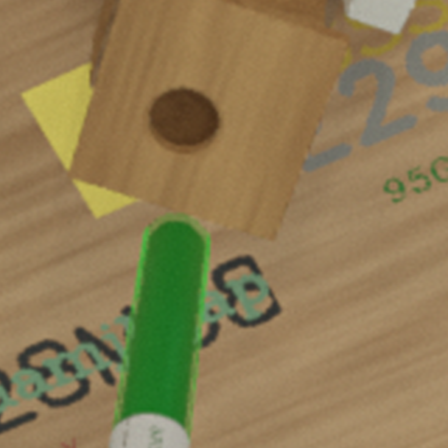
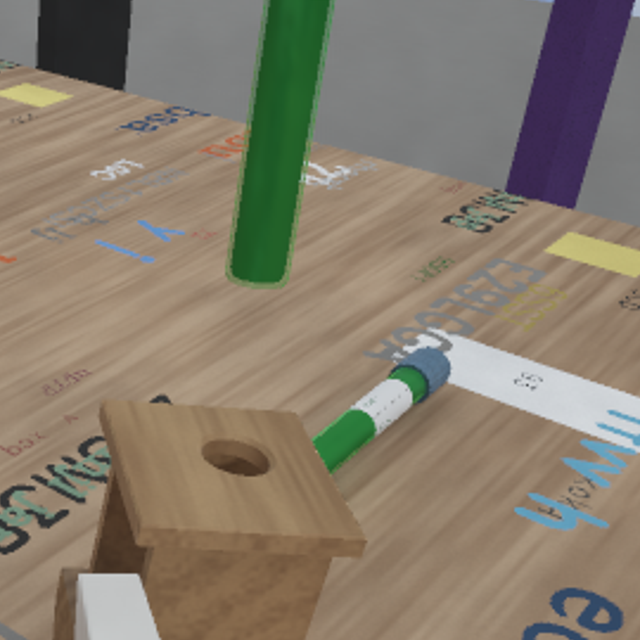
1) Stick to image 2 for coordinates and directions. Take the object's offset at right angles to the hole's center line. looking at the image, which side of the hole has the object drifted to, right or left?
left

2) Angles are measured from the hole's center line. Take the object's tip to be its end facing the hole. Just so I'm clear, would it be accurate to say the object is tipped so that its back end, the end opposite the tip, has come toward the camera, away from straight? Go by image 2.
No

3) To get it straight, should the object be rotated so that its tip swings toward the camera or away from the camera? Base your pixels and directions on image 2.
Away from the camera

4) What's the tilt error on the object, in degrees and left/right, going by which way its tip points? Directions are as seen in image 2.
5° right

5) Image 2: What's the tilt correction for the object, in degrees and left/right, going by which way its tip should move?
5° left

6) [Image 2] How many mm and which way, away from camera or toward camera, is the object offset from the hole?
2.7 mm away from the camera.
